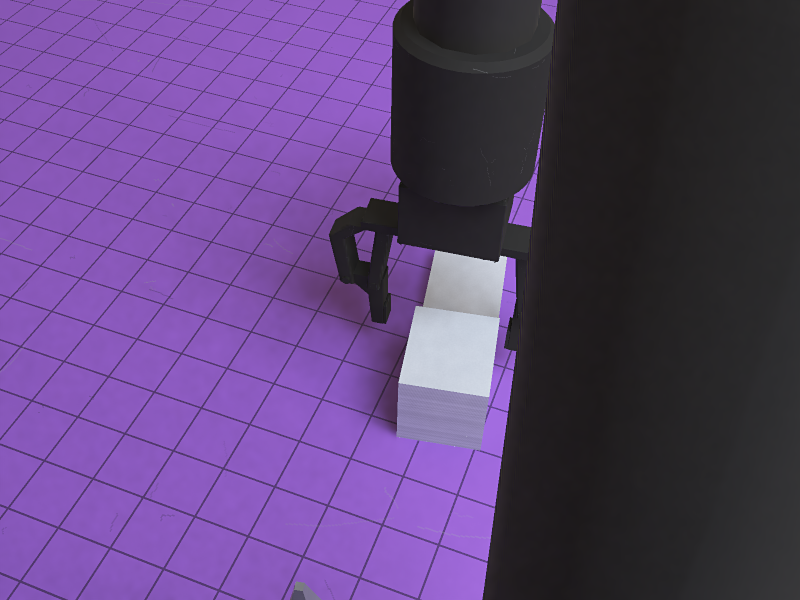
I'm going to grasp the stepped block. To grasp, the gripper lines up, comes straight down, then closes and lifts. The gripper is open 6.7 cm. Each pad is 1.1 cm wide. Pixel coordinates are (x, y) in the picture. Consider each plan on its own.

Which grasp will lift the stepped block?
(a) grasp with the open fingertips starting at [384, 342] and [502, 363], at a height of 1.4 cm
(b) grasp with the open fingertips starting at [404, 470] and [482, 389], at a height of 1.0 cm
(a)

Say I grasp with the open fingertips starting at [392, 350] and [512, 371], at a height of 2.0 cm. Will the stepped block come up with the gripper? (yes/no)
yes

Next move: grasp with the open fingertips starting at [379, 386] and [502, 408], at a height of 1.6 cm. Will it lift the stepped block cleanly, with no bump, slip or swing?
Yes.

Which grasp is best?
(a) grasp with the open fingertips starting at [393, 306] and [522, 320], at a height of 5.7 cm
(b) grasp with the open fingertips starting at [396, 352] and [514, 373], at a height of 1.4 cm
(b)

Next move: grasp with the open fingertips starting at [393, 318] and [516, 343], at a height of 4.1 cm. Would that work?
Yes.

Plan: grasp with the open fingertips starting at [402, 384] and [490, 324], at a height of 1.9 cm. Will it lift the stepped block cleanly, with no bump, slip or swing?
No.

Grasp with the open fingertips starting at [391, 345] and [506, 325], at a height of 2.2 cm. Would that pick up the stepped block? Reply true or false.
false

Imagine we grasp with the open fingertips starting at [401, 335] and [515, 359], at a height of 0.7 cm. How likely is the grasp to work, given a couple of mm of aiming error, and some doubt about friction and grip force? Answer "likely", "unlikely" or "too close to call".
likely
